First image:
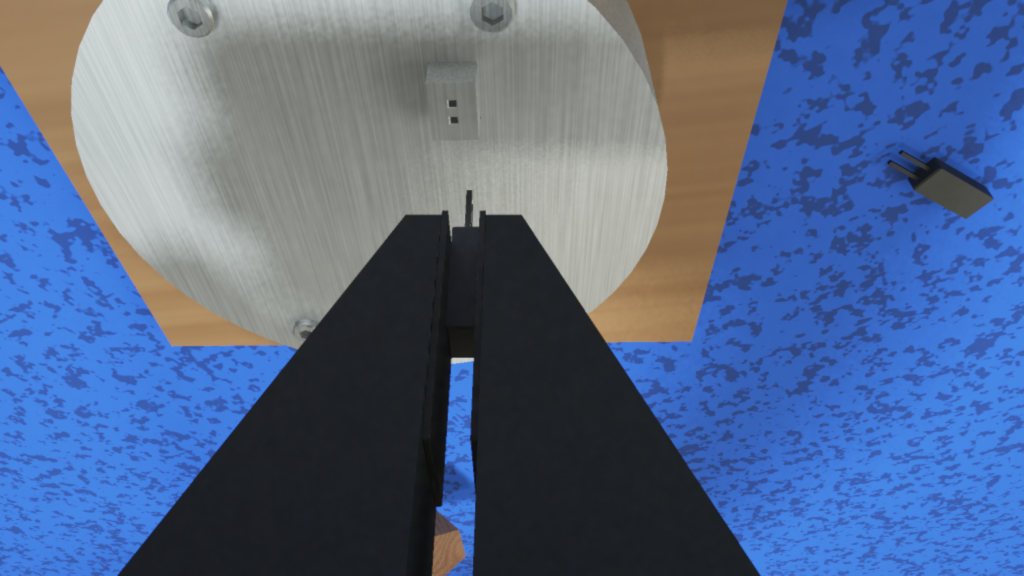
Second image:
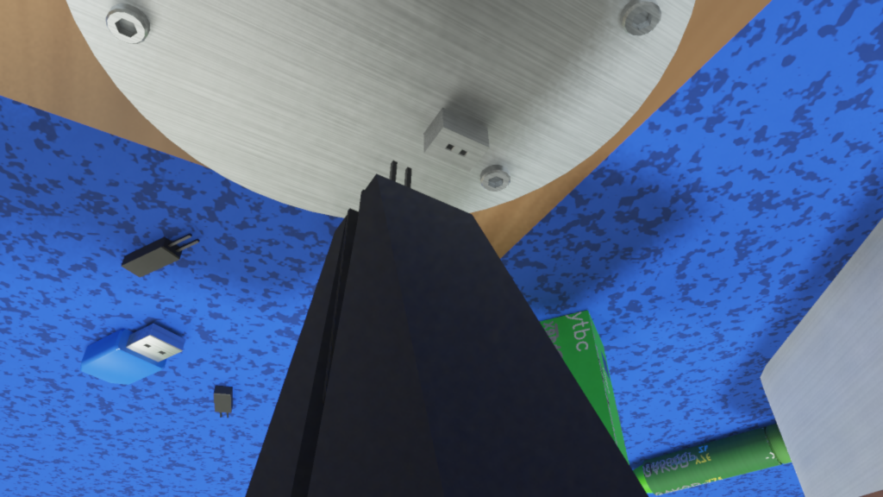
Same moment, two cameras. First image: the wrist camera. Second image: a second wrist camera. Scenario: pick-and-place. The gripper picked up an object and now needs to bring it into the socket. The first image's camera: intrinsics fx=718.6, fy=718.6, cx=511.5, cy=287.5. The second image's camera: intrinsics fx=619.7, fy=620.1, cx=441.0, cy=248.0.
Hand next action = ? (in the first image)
Swing the object's back end 2 degrees nearer to the camera, pivoting on its tip. Shift the object 3.1 mm to the left and 8.8 mm nearer to the camera. Then push it straight in.
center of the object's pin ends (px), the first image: (469, 199)
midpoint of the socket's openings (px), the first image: (453, 112)
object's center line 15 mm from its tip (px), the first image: (465, 285)
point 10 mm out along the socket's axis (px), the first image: (448, 160)
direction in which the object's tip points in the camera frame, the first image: [0.00, -0.77, 0.63]
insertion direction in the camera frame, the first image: [0.00, -0.75, 0.66]
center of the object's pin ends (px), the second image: (401, 165)
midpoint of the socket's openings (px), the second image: (456, 150)
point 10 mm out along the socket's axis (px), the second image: (459, 194)
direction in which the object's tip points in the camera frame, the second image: [0.01, -0.77, 0.64]
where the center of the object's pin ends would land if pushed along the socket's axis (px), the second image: (401, 137)
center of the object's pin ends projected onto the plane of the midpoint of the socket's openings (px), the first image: (471, 167)
